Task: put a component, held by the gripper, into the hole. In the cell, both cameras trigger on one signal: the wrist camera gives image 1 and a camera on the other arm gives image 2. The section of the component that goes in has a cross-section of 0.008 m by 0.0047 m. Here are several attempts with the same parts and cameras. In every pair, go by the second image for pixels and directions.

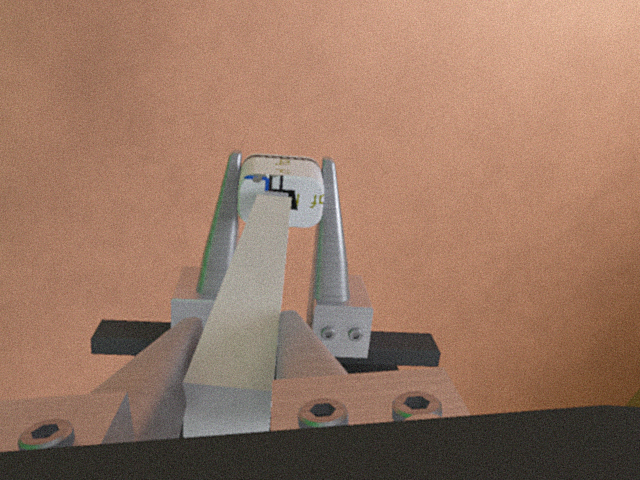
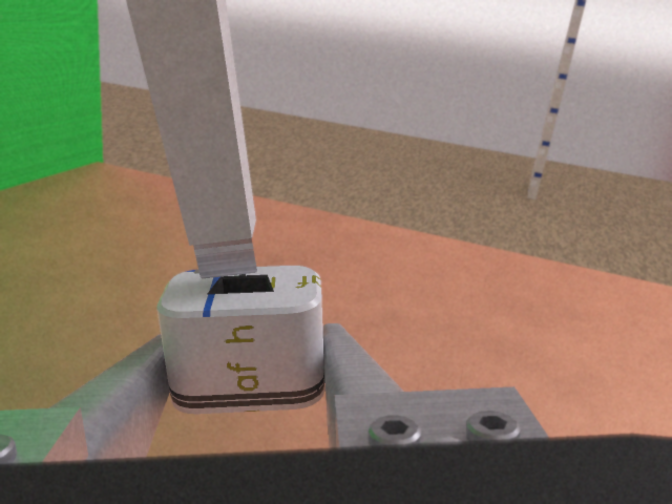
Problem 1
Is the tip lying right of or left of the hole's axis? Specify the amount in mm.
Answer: 1.4 mm left
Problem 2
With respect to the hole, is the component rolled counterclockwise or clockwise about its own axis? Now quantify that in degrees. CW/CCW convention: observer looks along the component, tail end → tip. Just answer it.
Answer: 0°
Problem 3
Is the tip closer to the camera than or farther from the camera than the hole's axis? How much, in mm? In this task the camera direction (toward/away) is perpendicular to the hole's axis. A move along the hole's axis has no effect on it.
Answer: 0.8 mm farther
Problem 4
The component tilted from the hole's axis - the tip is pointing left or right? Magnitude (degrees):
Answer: 5° right

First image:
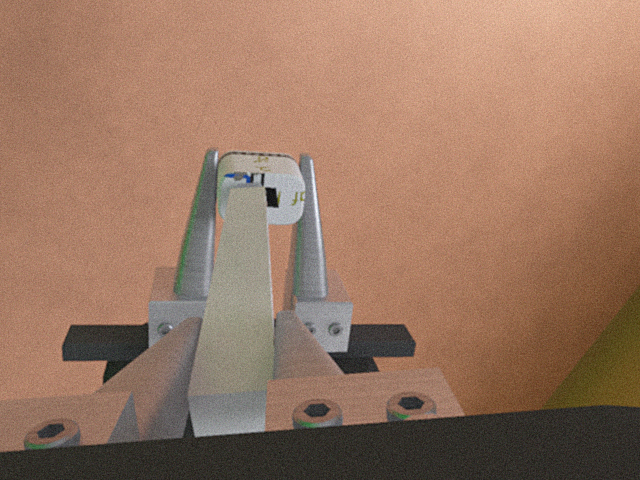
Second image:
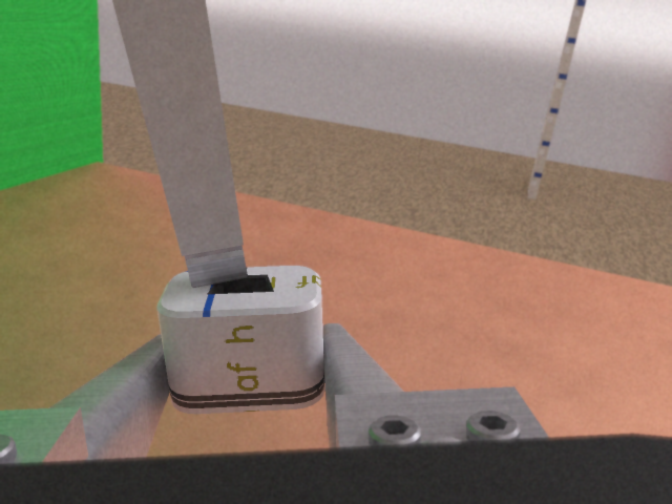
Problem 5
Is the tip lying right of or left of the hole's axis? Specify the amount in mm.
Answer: 3.1 mm left
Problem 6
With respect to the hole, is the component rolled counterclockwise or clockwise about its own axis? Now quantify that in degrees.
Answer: 9° counterclockwise
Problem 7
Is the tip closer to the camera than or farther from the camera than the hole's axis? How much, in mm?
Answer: 2.3 mm farther
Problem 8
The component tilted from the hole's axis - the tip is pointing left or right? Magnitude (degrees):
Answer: 5° right

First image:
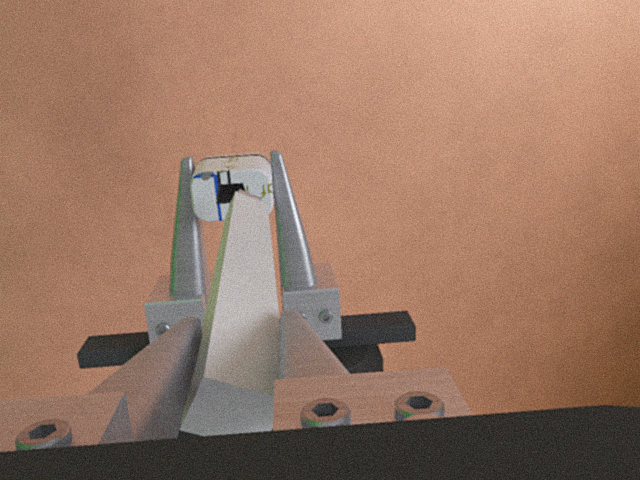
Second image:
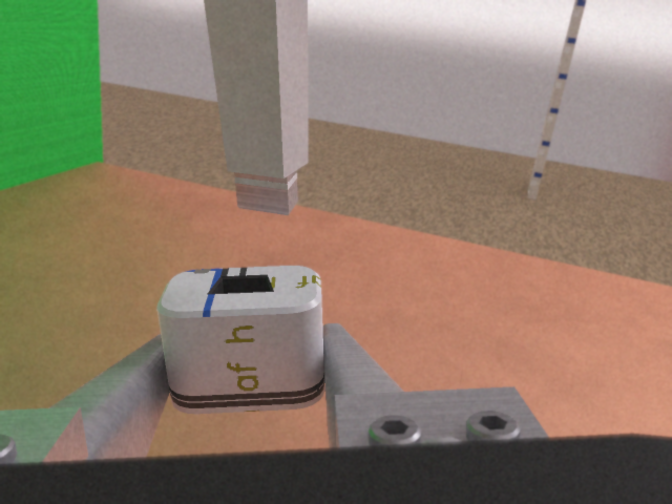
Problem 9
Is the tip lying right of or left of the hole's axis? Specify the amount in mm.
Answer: 4.9 mm right
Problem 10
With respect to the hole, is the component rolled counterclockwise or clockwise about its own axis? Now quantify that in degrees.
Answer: 26° clockwise
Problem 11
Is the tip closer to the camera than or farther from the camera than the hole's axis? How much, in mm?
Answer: 1.1 mm farther
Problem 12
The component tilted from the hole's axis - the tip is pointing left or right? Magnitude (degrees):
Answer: 0°
